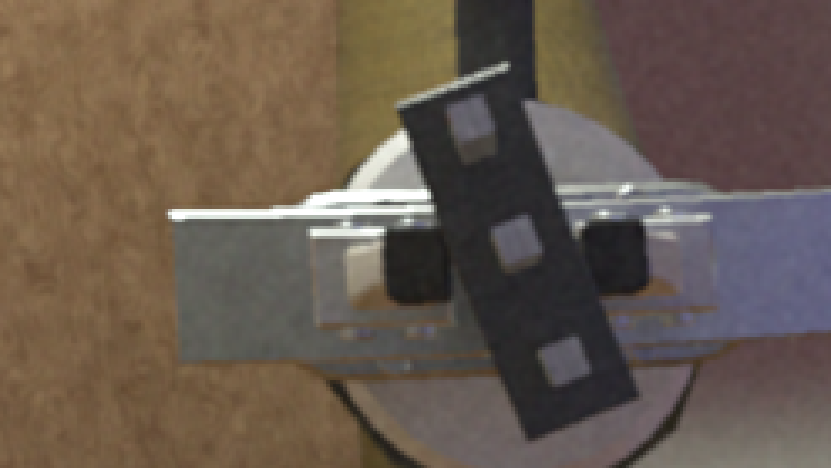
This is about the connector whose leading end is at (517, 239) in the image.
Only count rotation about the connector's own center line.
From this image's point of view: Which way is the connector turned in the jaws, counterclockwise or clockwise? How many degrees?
Counterclockwise, 17.9°
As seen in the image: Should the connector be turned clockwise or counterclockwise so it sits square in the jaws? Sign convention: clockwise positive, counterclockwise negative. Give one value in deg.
17.9
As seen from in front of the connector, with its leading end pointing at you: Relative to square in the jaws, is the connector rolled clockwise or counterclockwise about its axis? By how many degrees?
Counterclockwise, 17.9°
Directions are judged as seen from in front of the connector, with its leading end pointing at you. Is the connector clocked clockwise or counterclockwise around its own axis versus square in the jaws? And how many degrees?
Counterclockwise, 17.9°
